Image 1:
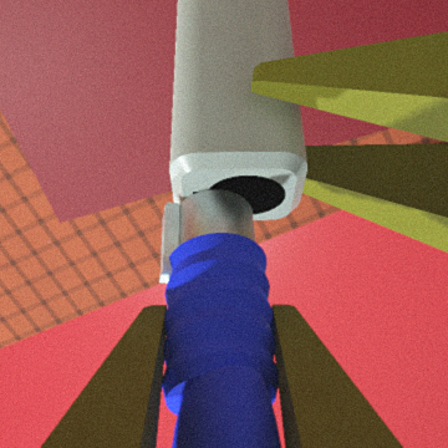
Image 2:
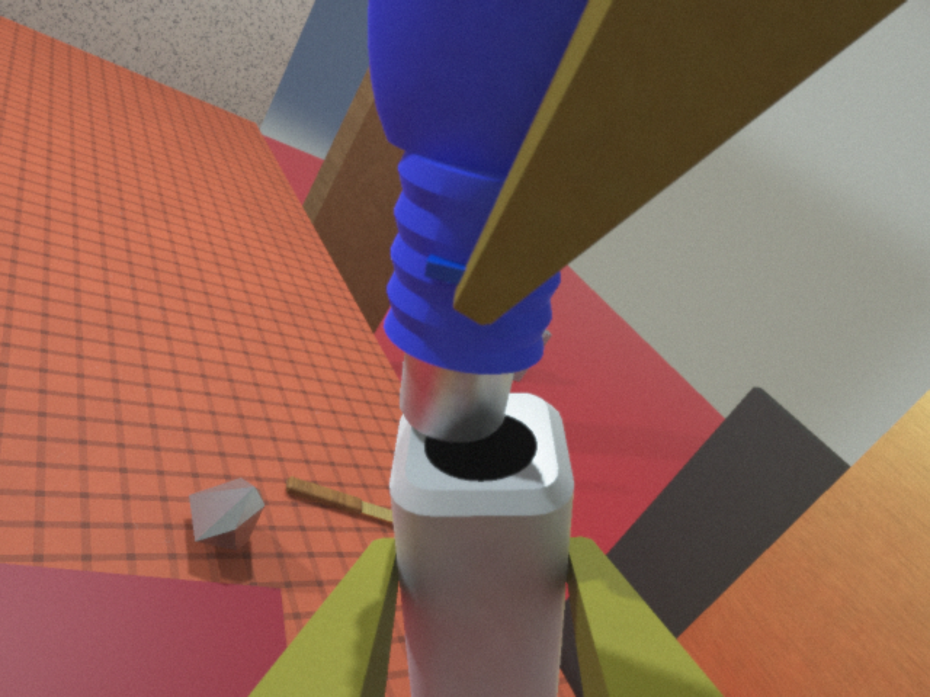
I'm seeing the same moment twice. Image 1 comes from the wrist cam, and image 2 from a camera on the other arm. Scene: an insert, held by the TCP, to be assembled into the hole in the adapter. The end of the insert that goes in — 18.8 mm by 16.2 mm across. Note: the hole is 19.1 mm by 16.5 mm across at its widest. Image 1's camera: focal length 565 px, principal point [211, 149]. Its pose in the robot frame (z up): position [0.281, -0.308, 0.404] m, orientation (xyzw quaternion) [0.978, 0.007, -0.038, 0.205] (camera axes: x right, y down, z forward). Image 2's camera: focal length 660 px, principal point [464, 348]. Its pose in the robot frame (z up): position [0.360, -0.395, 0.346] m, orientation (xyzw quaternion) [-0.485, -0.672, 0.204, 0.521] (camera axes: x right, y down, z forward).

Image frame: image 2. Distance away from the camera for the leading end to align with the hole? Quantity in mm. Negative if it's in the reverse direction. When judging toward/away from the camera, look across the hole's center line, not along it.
-6.7
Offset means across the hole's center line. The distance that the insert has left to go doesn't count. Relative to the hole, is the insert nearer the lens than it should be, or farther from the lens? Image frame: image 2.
Farther
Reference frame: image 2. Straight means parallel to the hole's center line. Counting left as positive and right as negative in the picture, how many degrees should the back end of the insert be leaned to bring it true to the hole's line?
9°
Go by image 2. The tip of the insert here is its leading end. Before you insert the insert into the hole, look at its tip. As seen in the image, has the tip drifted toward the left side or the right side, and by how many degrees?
The left side, 9 degrees
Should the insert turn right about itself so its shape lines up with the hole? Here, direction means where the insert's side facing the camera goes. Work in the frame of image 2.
Yes
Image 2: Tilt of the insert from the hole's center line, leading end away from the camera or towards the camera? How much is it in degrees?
Away, 2°
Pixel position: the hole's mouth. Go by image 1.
[245, 196]
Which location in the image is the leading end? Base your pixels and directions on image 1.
[214, 212]
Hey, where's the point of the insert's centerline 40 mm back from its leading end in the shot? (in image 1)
[221, 407]
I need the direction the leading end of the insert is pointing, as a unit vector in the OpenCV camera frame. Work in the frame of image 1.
[-0.02, -0.72, 0.70]
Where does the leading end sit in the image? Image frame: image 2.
[451, 409]
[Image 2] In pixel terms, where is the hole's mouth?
[480, 443]
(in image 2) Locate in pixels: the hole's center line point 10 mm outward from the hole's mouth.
[480, 385]
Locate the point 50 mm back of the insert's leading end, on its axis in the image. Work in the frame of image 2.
[509, 60]
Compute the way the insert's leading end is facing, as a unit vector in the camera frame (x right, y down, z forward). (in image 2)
[-0.14, 0.85, 0.52]
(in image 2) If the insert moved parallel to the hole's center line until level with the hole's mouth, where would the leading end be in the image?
[451, 417]
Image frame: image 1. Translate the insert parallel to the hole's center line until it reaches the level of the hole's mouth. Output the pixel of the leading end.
[214, 207]
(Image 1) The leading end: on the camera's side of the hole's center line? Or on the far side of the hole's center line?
Far side
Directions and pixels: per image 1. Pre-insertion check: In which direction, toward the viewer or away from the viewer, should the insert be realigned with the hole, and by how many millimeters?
Toward the viewer, 4.2 mm
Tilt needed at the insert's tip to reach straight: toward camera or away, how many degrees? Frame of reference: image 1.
Toward, 9°
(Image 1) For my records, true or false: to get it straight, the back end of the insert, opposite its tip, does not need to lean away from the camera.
False
